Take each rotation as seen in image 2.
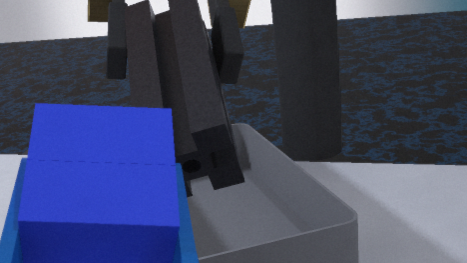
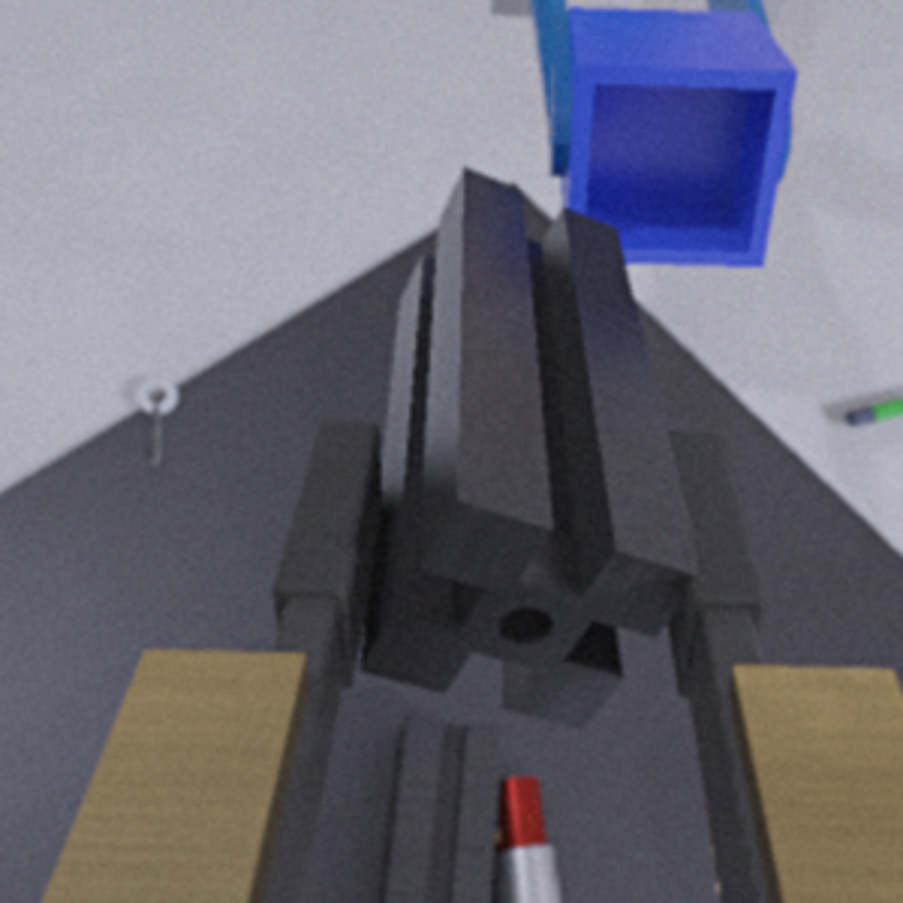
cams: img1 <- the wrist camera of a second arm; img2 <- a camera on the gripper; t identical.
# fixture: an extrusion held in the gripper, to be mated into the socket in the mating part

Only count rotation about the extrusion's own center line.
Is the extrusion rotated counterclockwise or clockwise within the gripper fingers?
Clockwise
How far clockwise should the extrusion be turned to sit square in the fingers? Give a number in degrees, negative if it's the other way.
-23
